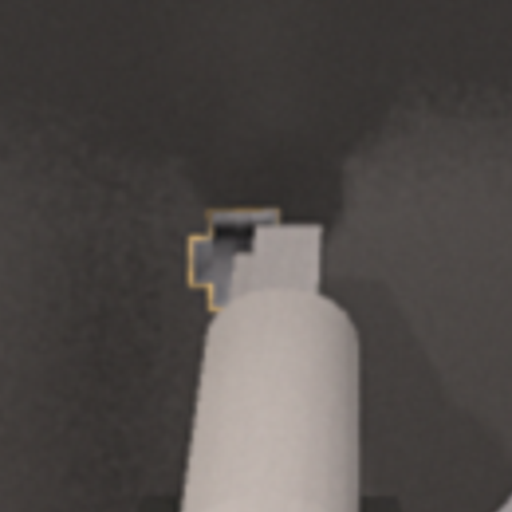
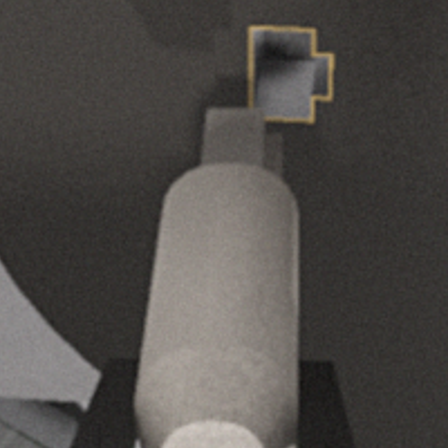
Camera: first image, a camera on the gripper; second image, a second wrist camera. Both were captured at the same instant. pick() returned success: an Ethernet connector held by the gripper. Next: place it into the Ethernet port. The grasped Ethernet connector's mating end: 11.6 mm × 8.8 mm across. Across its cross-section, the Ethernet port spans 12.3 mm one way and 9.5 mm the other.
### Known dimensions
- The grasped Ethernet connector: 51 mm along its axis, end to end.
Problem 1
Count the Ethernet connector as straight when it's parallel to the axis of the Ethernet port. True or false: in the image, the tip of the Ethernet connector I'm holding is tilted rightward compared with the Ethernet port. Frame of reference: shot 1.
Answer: True

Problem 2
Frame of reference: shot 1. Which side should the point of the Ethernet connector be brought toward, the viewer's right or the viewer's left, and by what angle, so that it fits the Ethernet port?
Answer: The viewer's left, 4.1°

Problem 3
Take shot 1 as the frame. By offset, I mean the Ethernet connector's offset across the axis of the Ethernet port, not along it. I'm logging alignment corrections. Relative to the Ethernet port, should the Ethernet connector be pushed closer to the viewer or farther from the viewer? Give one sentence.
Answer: It should be pushed farther from the viewer.

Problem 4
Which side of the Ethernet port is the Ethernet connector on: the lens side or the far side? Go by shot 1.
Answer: the lens side

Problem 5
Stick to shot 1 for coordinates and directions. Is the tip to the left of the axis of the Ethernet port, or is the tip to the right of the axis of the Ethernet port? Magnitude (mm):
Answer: 4.7 mm right

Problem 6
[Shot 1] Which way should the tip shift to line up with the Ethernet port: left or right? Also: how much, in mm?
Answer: 4.7 mm left

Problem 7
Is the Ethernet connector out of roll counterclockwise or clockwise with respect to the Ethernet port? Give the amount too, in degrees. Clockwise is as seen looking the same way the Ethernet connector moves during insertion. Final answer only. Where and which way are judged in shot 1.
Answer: 0.0°

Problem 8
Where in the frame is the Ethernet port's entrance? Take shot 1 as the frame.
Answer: [244, 260]

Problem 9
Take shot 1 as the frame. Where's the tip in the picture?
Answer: [288, 273]

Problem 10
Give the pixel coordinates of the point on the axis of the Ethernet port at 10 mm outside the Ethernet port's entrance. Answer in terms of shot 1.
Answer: [245, 310]

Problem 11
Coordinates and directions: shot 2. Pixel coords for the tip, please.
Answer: [235, 150]

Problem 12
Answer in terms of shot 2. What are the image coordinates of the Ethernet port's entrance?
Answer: [281, 74]

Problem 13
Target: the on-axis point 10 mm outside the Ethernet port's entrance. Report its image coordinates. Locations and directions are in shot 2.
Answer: [274, 116]

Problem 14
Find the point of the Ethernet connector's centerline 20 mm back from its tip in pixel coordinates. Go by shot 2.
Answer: [228, 252]

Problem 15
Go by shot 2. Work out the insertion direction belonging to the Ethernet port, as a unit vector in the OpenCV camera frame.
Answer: [0.07, -0.38, 0.92]

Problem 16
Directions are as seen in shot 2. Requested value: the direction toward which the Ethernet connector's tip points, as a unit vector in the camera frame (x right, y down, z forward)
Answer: [0.00, -0.38, 0.93]

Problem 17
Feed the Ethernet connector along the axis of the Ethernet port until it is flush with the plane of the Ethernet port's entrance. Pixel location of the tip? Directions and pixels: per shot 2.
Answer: [244, 105]

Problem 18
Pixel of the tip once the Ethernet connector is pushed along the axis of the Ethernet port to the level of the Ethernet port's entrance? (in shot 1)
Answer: [285, 222]
